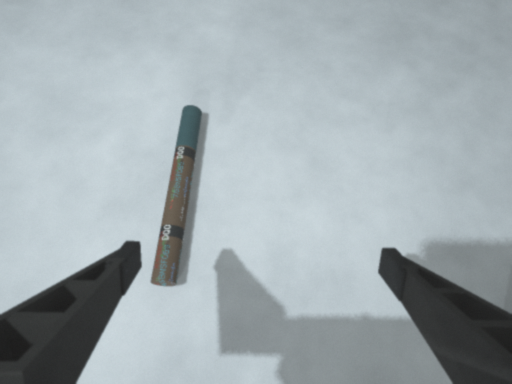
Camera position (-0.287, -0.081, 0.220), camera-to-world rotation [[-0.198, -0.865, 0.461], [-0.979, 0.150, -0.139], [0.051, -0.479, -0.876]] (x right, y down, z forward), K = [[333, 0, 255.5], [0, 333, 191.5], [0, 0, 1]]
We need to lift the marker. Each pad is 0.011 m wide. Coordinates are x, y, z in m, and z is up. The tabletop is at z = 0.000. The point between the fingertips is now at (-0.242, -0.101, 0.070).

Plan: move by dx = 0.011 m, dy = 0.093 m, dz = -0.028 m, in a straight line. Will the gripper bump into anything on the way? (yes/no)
no
